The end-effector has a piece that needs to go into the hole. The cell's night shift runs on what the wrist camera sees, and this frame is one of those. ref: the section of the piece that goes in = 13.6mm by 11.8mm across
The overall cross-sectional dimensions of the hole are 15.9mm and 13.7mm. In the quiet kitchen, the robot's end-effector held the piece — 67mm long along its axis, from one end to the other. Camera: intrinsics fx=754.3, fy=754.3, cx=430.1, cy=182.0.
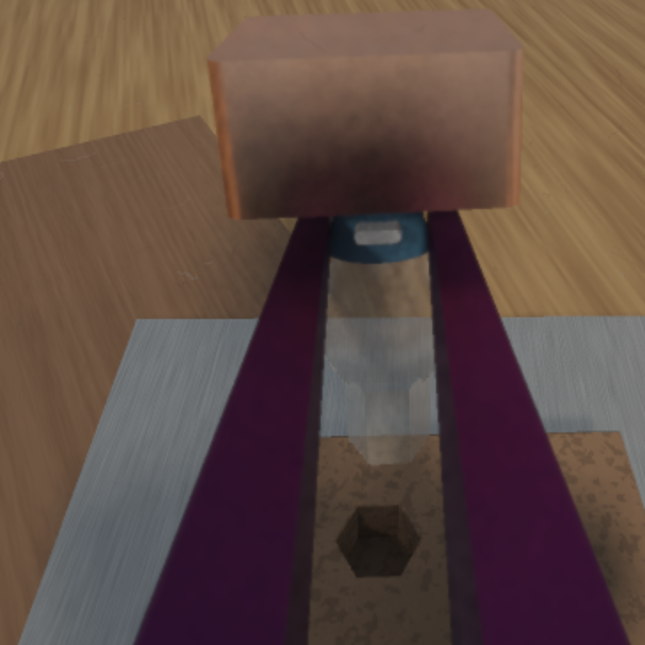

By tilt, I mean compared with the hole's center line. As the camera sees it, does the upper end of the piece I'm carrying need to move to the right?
Yes
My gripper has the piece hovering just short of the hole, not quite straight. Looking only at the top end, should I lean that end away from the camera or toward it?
Toward the camera.
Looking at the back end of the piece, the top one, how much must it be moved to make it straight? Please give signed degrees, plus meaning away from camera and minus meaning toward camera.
-12.8°
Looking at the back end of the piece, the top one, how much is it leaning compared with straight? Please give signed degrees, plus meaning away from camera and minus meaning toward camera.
+12.8°
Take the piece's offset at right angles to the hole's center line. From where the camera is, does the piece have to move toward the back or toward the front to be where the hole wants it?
front
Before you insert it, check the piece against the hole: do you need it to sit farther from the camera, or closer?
Closer
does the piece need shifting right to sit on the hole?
no
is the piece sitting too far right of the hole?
yes
